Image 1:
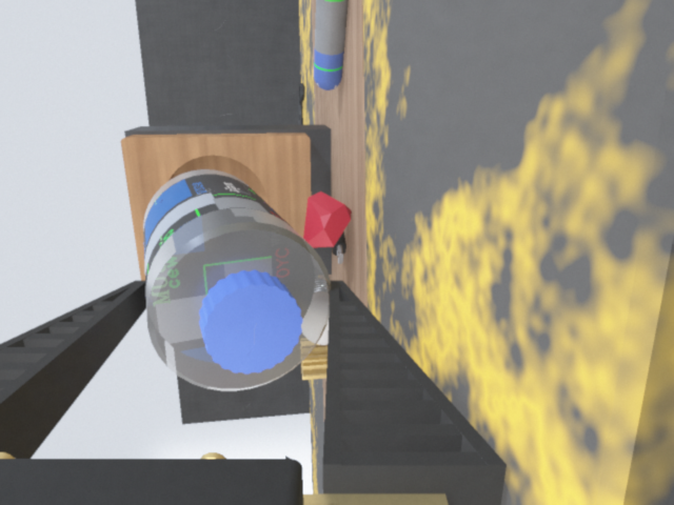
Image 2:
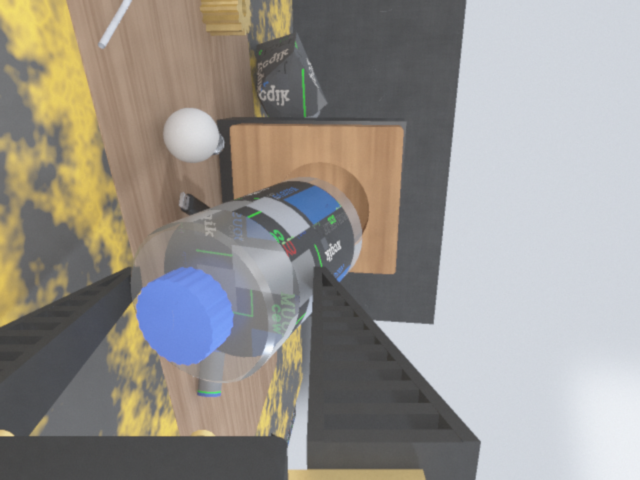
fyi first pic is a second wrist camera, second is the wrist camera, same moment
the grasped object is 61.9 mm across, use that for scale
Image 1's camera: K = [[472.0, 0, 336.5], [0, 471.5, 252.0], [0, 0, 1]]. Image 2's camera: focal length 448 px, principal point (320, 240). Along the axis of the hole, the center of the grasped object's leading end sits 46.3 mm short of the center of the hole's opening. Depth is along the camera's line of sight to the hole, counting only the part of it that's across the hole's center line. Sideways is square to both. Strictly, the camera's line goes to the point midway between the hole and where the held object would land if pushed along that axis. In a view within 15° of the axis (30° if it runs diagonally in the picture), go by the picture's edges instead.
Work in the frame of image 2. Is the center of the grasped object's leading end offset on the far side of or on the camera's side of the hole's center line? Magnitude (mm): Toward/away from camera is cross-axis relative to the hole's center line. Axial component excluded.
0 mm
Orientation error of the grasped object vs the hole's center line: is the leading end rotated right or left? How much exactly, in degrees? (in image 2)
13° right
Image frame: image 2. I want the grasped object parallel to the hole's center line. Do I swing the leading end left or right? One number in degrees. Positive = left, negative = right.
13
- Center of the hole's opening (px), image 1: (216, 207)
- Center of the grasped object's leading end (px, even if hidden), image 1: (207, 227)
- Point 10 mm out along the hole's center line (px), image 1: (214, 211)
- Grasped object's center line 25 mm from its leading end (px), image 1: (213, 242)
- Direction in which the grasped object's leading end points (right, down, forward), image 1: [-0.37, -0.32, 0.87]
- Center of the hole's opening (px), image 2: (320, 210)
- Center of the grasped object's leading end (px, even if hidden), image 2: (309, 231)
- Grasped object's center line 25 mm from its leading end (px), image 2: (290, 244)
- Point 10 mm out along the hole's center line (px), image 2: (318, 214)
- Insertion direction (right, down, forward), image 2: [0.14, -0.31, 0.94]
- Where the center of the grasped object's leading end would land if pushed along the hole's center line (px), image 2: (321, 210)
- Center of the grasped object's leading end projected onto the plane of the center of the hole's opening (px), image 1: (216, 206)
